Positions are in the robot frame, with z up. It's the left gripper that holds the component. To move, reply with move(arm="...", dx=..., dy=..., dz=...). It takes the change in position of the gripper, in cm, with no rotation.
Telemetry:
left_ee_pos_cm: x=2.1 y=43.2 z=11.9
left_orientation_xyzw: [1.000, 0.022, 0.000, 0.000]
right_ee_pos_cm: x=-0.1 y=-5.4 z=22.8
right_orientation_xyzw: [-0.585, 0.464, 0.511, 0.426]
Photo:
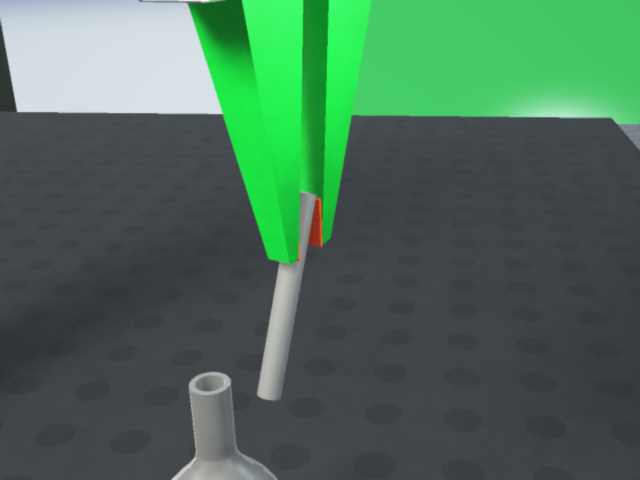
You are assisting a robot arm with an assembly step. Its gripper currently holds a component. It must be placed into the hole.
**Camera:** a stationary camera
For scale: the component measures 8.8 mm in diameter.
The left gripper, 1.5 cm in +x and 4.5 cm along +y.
move(arm="left", dx=1.5, dy=4.5, dz=0.0)
